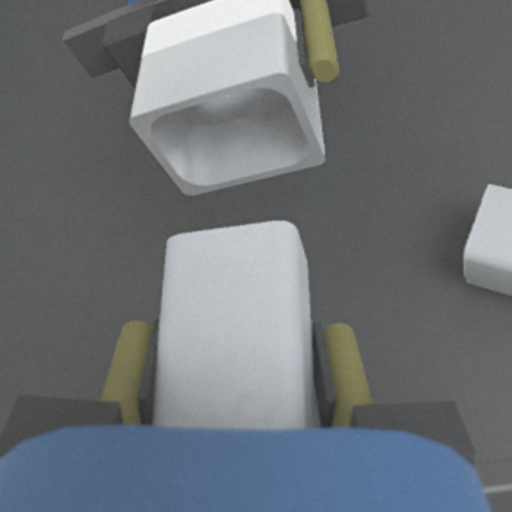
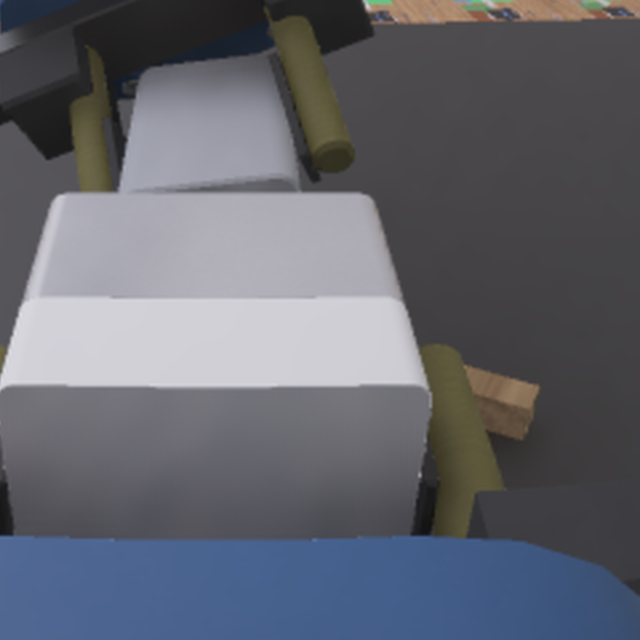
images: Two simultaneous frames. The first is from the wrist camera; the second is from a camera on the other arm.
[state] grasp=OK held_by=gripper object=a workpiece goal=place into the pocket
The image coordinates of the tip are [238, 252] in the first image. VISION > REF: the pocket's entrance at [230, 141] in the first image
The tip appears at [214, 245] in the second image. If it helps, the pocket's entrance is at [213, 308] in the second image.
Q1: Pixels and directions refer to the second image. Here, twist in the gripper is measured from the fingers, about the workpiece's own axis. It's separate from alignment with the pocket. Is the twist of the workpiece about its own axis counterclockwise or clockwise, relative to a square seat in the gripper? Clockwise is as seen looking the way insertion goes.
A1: counterclockwise

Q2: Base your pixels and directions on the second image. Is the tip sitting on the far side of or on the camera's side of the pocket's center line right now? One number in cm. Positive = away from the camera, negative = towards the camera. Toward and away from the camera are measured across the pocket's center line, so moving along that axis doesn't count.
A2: 0.7

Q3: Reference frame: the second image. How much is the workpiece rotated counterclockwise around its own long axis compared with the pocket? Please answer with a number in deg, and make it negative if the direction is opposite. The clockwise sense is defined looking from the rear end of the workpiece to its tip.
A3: -7
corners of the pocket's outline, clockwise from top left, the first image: [138, 122], [280, 80], [316, 159], [190, 190]
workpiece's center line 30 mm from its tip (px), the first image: [237, 380]
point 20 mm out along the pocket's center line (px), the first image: [228, 207]
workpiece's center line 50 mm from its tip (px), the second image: [213, 119]
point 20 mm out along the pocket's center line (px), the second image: [213, 232]
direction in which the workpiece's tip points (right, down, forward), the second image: [0.00, 0.40, -0.92]
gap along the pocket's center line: 2.8 cm
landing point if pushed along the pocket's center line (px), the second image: [214, 350]
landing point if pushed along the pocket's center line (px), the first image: [240, 157]
